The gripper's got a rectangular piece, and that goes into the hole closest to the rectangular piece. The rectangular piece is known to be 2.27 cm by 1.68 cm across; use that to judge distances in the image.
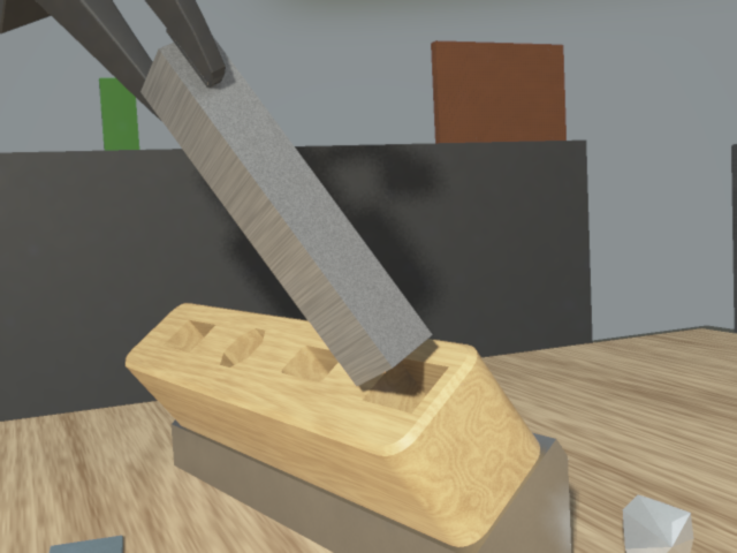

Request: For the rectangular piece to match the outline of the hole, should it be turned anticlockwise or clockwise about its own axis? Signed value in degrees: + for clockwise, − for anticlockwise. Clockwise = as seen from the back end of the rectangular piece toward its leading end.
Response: 6.5
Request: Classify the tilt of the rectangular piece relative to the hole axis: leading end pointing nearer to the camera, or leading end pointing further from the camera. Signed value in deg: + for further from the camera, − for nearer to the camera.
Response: -25.1
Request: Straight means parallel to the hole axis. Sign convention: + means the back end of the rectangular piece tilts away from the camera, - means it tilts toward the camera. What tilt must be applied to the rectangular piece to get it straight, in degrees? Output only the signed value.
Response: -25.1
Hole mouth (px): (404, 383)
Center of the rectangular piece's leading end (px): (393, 361)
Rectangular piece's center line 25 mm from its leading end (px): (341, 290)
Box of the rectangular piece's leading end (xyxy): [356, 334, 432, 386]
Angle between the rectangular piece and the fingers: 0.0°
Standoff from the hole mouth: 7.8 mm
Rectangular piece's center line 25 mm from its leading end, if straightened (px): (346, 297)
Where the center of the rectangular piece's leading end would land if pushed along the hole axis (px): (407, 380)
